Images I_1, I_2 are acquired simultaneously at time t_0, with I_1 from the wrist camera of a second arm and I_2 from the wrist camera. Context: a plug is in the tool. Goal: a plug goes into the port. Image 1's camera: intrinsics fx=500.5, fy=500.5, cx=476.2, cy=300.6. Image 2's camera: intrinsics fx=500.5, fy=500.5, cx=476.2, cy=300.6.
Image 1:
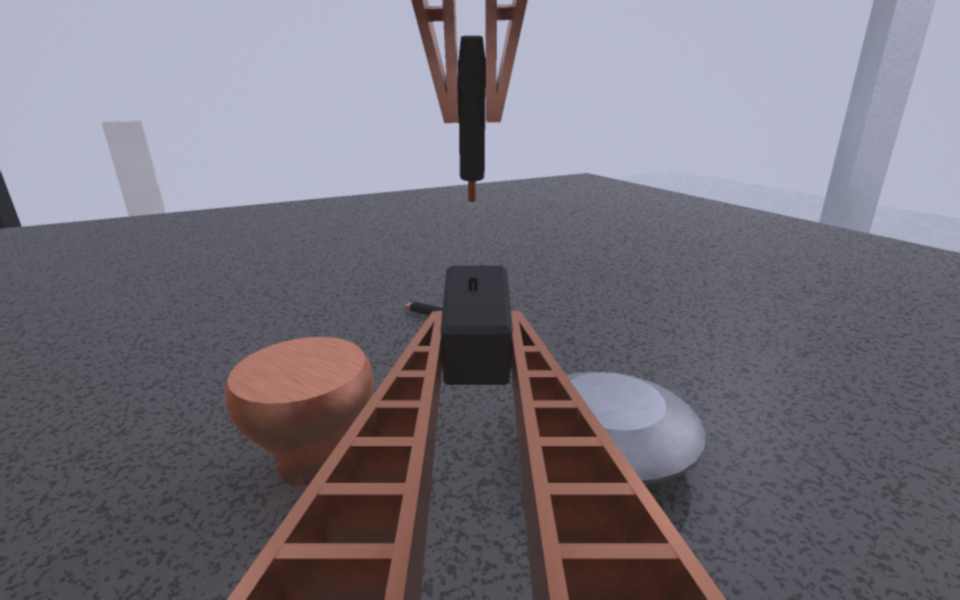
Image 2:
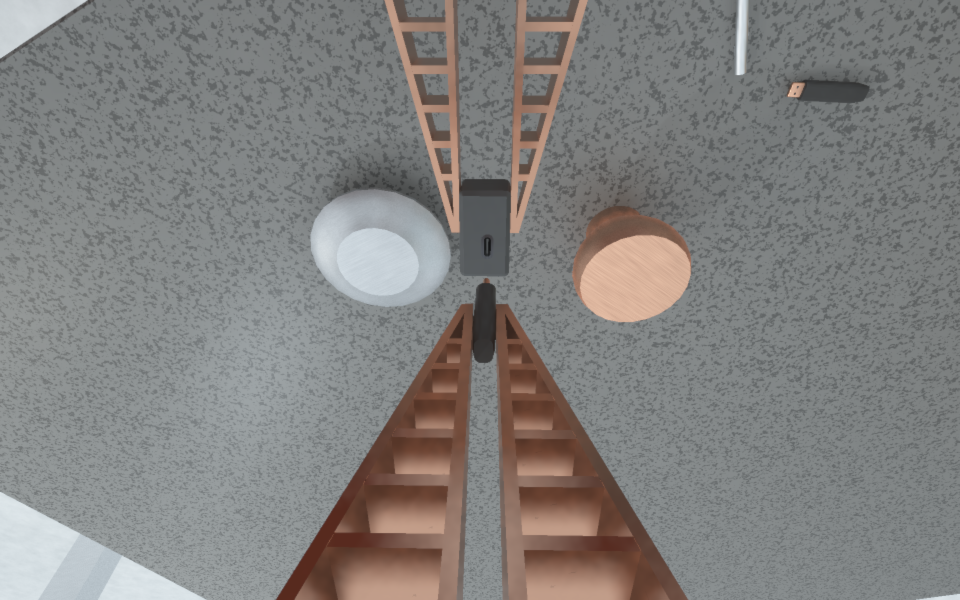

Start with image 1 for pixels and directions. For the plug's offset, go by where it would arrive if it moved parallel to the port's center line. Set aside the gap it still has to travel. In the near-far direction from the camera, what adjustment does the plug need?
Move it nearer the camera.
